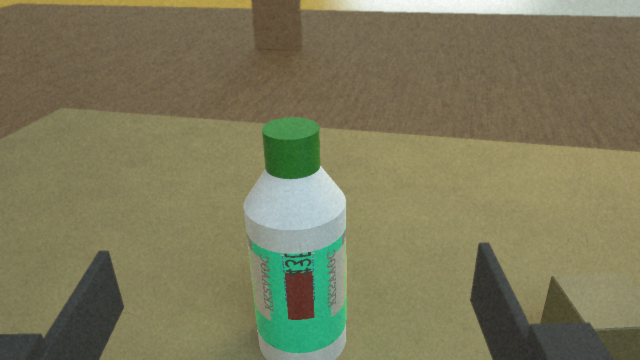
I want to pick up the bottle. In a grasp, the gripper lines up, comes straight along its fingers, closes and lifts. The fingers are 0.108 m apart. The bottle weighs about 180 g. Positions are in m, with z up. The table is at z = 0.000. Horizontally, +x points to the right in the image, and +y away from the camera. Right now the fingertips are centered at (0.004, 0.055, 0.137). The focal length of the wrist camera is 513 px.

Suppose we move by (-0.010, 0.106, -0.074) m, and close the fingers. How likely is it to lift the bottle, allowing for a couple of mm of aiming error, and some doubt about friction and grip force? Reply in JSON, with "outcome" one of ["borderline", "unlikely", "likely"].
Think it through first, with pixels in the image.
Open fingertips: (194, 260) and (389, 256)
Their height above the table: 0.063 m
Way in: clear.
The fingers overlap it by 0.024 m from their tips.
Width at the pads: 0.052 m
Once gripped, the pads press on it about 10° from head-on.
Weight: about 180 g
Center of mass: (298, 260)
The pads can hold that.
Answer: {"outcome": "likely"}
